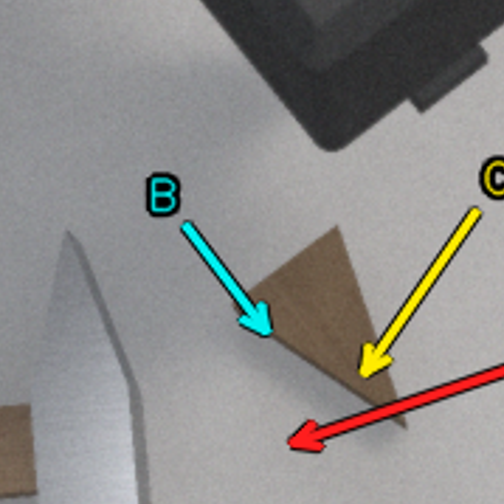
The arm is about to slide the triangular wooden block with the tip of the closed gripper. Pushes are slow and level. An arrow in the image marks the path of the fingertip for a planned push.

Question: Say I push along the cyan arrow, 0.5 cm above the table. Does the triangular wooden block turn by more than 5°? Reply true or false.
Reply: true
